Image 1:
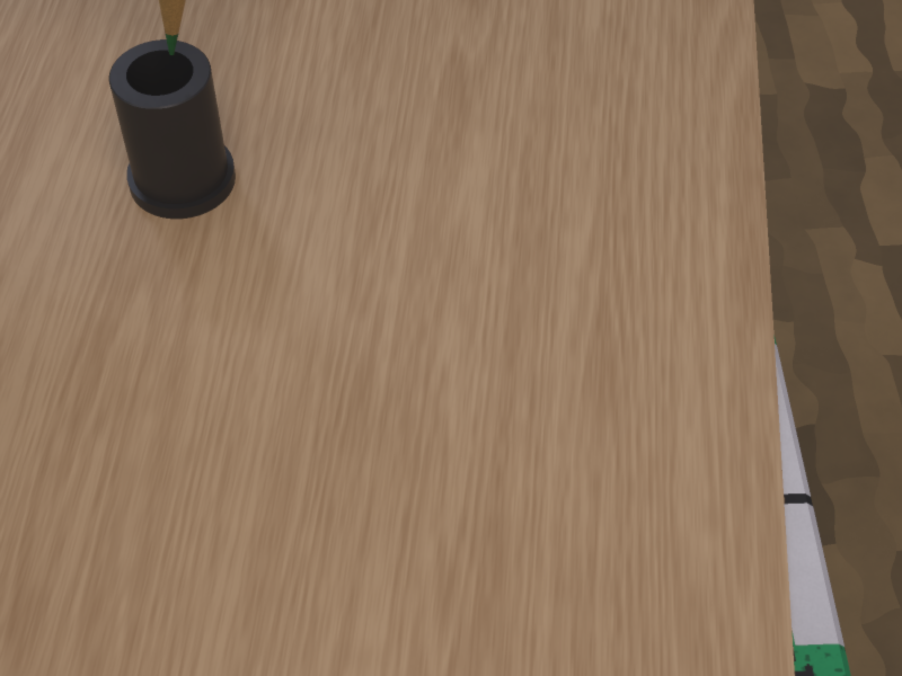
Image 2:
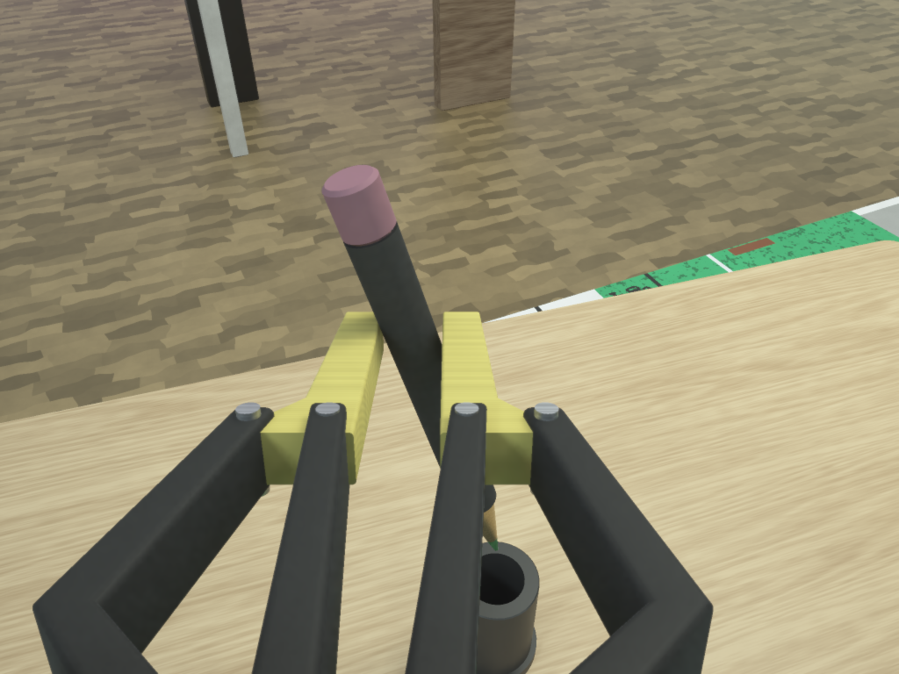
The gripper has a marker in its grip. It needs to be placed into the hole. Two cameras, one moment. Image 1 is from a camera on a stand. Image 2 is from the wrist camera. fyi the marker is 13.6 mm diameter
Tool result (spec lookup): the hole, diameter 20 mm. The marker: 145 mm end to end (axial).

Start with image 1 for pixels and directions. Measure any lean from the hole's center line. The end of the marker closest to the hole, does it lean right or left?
It leans left.

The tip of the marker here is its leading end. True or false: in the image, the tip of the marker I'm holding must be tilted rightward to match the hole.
True

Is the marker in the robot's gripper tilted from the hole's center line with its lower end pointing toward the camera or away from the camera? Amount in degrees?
Toward, 11°

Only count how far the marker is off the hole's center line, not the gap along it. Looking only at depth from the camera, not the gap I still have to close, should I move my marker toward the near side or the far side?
Toward the far side.
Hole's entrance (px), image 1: (159, 72)
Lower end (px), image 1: (171, 54)
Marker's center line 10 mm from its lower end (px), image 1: (171, 23)
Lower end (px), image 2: (496, 549)
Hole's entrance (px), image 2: (496, 578)
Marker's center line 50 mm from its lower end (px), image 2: (458, 454)
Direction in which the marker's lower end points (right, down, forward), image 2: [0.27, 0.75, 0.60]
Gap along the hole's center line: 9.2 mm
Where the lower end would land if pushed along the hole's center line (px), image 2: (495, 563)
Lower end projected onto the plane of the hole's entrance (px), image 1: (176, 77)

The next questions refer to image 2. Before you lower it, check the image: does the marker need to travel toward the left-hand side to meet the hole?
No

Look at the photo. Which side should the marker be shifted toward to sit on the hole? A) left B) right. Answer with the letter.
B
